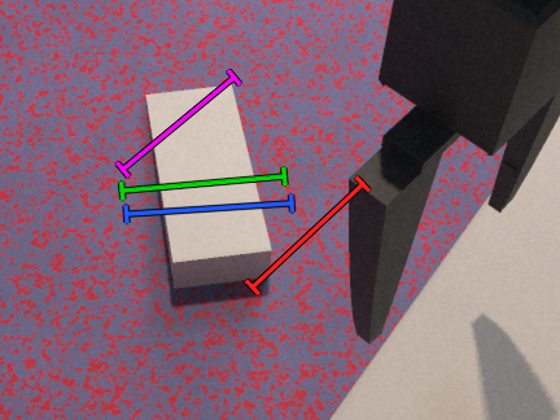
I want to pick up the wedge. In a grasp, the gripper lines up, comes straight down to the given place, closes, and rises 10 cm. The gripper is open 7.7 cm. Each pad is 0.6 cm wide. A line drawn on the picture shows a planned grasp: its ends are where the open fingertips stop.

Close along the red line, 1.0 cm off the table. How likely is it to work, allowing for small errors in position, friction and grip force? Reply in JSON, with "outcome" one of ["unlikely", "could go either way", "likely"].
{"outcome": "unlikely"}
